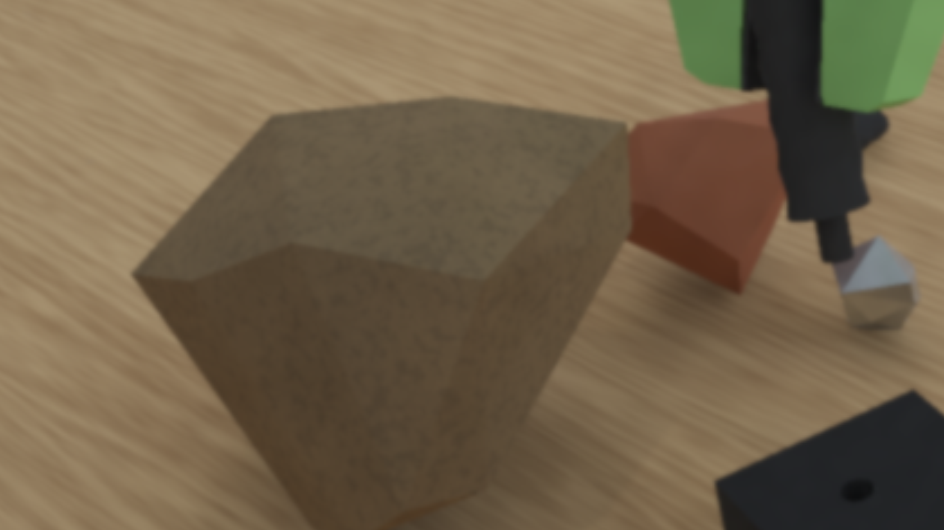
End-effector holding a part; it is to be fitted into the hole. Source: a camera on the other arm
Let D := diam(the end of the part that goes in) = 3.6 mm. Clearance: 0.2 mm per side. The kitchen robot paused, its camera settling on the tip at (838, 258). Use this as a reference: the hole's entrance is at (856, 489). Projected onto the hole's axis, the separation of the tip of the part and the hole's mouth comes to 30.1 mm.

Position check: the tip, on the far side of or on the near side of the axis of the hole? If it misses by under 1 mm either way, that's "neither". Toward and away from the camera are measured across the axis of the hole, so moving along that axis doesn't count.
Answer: far side

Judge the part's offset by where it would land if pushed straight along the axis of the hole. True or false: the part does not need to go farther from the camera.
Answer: True

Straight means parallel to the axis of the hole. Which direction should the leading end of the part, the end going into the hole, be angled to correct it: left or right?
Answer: left

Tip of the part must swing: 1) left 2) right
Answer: 1

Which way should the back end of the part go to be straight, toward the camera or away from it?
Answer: Toward the camera, by 16°.
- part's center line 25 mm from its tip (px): (796, 26)
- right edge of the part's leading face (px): (854, 255)
